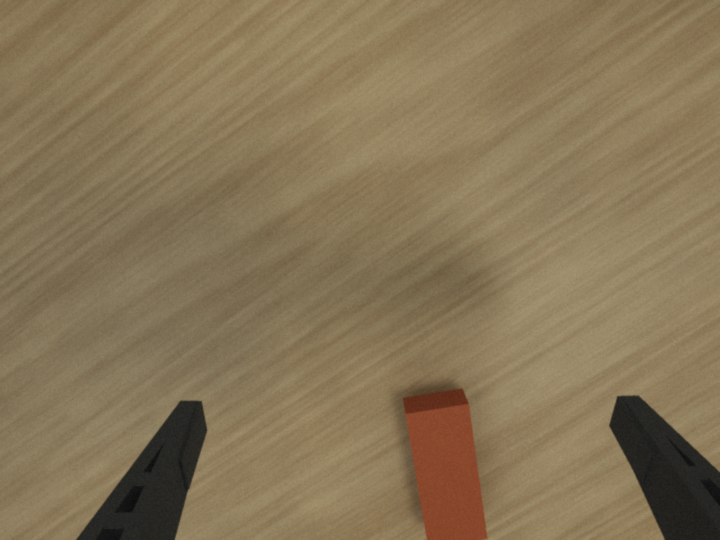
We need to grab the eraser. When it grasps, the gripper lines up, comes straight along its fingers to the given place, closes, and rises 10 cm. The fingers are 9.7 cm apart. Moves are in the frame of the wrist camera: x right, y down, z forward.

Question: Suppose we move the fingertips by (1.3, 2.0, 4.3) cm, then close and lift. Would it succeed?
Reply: No

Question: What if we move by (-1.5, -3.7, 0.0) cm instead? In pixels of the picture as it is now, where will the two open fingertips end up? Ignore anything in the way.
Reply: (140, 258) and (548, 254)

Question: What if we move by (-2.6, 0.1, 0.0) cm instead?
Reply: (96, 418) and (504, 413)

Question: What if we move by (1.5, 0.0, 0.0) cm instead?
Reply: (268, 415) and (676, 410)

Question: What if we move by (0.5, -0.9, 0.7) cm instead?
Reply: (230, 372) and (619, 367)
